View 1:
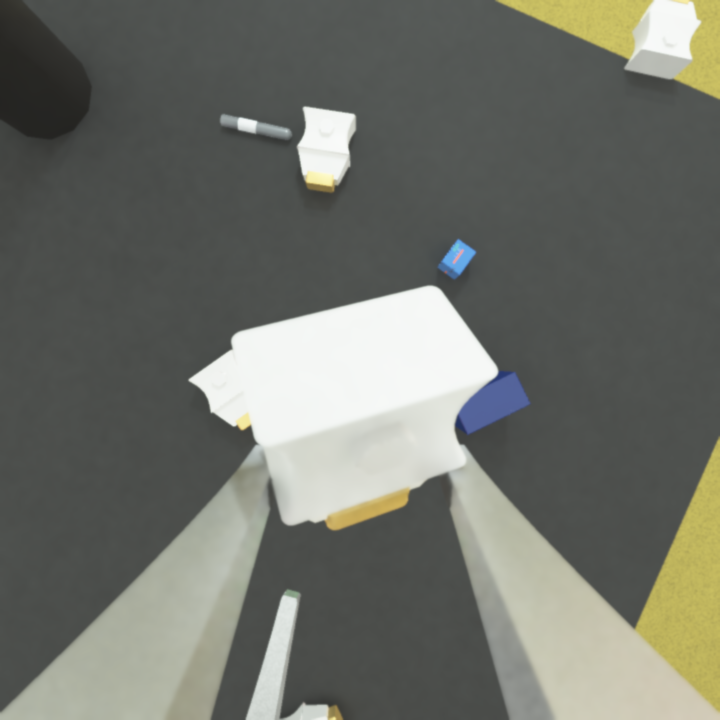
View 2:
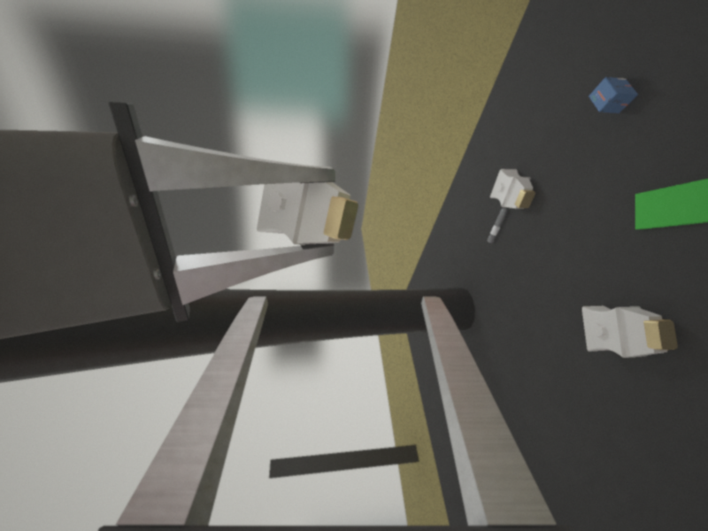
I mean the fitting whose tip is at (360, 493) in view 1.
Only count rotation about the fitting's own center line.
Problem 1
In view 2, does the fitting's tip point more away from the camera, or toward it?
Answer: toward

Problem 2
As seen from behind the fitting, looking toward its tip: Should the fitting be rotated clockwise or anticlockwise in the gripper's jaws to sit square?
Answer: clockwise

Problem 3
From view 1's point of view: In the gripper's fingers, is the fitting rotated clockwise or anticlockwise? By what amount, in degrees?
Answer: 19.9° anticlockwise

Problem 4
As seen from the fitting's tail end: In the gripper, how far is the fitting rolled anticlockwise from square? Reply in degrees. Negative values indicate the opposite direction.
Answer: 19.9

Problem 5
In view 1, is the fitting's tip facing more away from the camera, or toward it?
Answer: away
